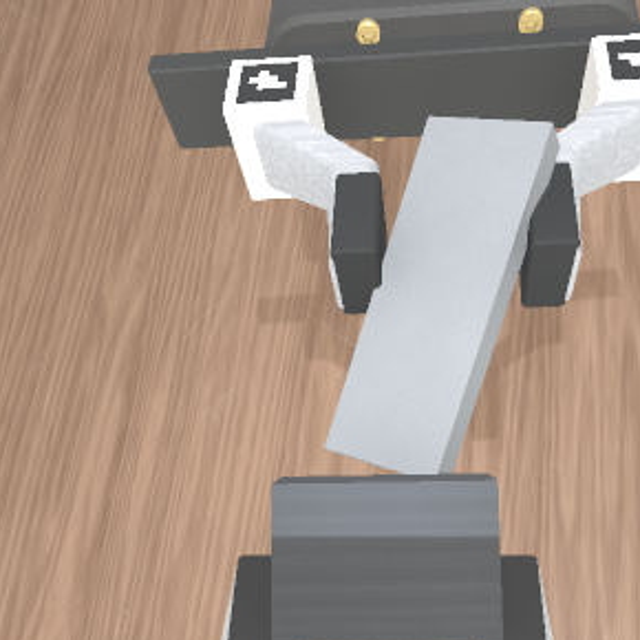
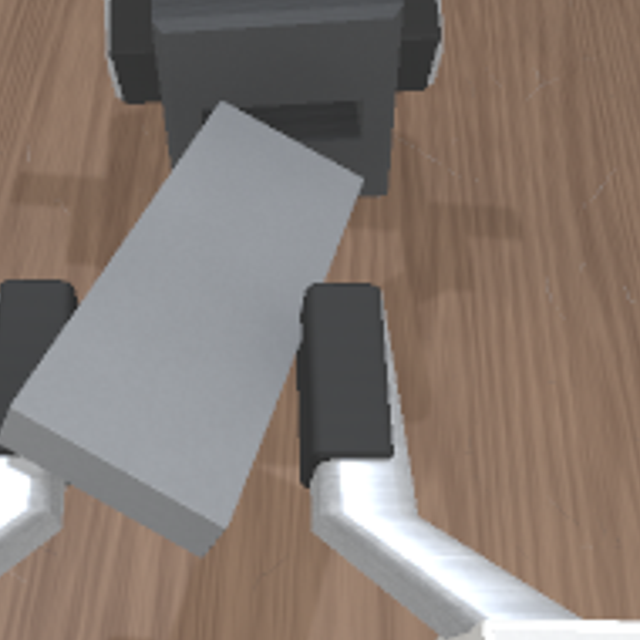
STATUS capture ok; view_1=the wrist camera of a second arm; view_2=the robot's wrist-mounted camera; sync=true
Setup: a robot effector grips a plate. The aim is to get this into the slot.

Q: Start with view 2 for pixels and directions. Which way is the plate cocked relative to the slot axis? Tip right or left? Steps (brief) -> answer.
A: Tip at [283, 155]
50 mm back along its center line: [164, 377]
If it were straight, that would be at [310, 437]
The difference has a component of 136.8 px left
At about 8.68 px/mm, that's 136.8 / 8.68 = 15.8 mm
Its tail end leans asin(15.8 / 50) = 18° that way, so its tip points right
So: Right
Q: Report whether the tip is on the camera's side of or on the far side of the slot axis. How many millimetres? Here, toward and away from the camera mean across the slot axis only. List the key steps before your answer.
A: View 2: tip at [283, 155], slot at [281, 124]
View 1: tip at [384, 468], slot at [384, 490]
Let g be the gap along the axis, d the offset away from view 2's camera, and s the offset to the right in view 2
s ≈ -0.1 mm
In view 2 it looks 4.7 mm out along the axis: 0.63 g + 0.77 d = 4.7
In view 1 it looks 4.3 mm out along the axis: 0.99 g - 0.14 d + 0.01 s = 4.3
Solving: g = 4.7 mm, d = 2.3 mm
So: Far side, 2.3 mm
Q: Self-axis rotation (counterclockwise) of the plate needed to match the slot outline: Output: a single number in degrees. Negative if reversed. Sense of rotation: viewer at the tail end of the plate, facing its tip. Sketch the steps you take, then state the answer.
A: Across its tip, its midline runs from [213, 116] to [353, 194]
Matched to the slot, that would run from [207, 144] to [362, 166]
So it's rolled about 25° clockwise
So: +25
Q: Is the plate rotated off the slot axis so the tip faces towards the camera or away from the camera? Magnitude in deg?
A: Away, 11°
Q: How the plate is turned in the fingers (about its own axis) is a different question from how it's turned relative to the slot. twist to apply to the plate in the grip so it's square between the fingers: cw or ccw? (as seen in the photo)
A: ccw
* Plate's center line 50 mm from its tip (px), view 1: [466, 214]
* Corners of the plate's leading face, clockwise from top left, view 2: [221, 99], [364, 178], [343, 209], [205, 133]
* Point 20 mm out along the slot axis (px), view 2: [290, 215]
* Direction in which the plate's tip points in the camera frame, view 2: [0.33, -0.56, 0.76]
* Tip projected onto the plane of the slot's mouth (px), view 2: [281, 135]
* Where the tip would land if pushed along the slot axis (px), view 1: [385, 492]
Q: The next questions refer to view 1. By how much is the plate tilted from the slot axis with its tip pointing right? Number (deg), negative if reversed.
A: -19
